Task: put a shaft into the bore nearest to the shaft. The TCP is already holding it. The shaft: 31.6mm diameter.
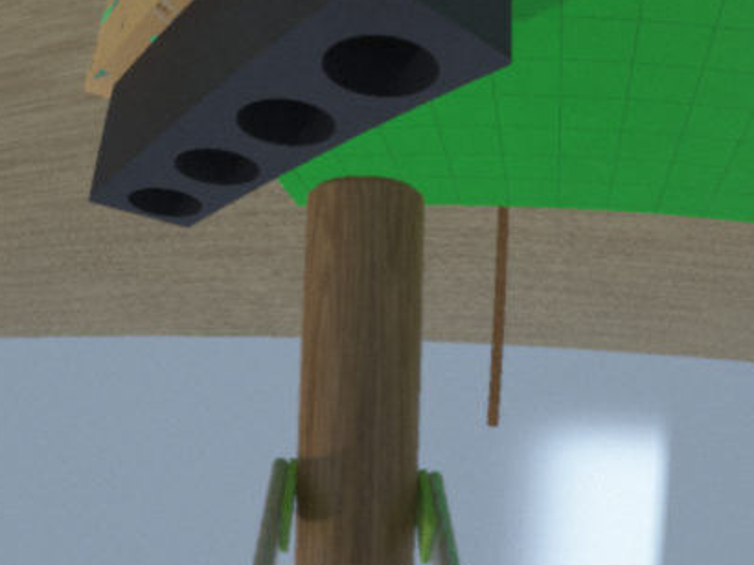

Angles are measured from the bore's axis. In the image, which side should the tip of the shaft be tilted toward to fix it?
Right
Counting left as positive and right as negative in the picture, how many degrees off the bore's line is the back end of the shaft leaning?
-3°
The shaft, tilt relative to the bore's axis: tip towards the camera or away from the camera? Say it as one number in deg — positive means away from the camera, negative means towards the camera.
-5
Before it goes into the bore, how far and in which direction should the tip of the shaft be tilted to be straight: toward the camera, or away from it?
5° away from the camera
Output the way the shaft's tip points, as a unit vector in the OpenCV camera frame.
[0.03, -1.00, -0.03]
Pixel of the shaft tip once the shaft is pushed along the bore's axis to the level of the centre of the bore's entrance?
(377,66)
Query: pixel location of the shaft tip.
(366,192)
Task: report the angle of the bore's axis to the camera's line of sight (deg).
57°
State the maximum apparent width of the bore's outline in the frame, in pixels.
118 px
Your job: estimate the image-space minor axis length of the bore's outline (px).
62 px
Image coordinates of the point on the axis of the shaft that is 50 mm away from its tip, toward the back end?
(360,376)
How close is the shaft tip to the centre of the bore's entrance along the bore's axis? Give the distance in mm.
41.1 mm
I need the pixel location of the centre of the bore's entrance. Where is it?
(380,68)
